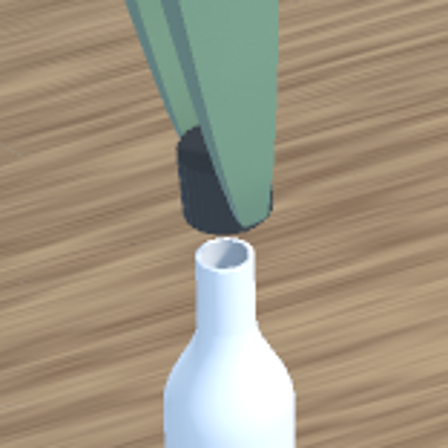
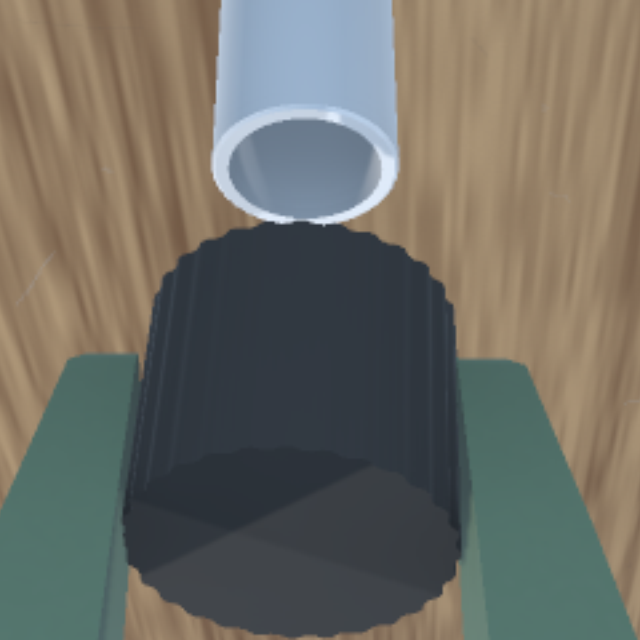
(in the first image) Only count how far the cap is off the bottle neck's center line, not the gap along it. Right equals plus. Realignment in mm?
-1 mm

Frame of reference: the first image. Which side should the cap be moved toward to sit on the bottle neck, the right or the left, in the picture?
left

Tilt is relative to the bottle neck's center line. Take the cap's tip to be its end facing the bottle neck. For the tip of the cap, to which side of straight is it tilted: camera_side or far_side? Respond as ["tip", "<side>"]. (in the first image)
["tip", "far_side"]

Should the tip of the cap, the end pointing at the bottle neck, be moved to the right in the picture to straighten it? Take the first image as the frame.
No
